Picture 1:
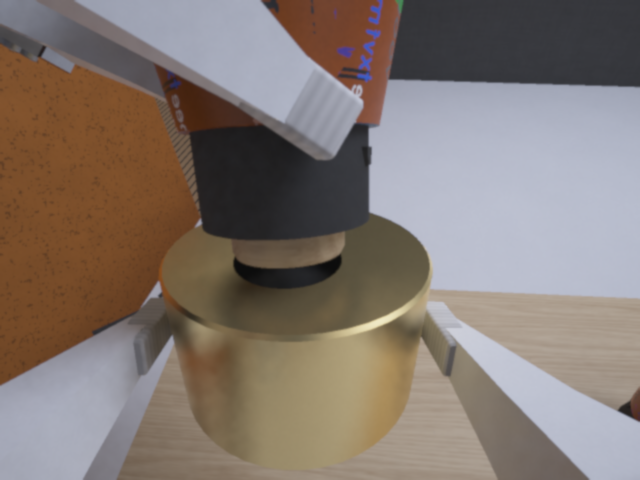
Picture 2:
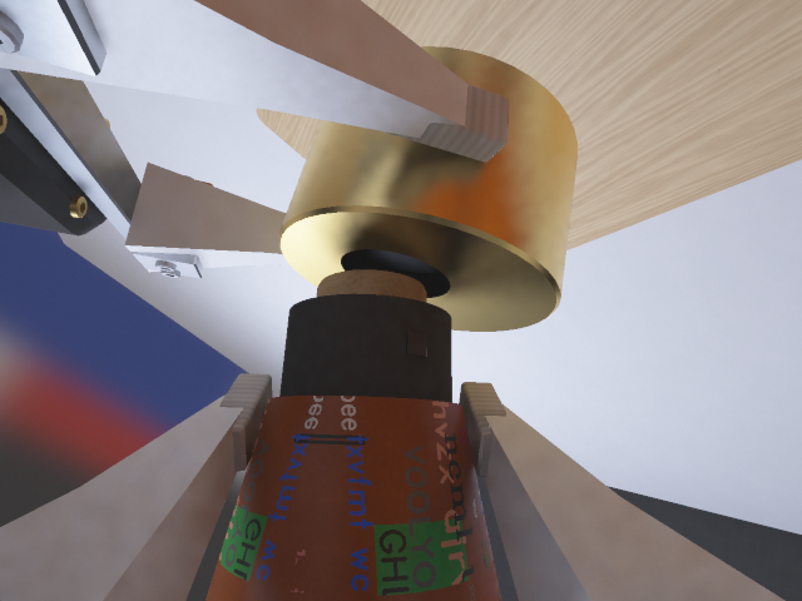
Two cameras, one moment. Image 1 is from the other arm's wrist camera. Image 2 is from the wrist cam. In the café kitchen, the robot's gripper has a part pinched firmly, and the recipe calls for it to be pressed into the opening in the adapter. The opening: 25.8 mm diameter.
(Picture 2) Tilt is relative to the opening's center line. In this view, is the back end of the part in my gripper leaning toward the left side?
No
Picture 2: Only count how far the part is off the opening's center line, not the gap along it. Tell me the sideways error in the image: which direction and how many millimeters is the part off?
Left, 4.2 mm
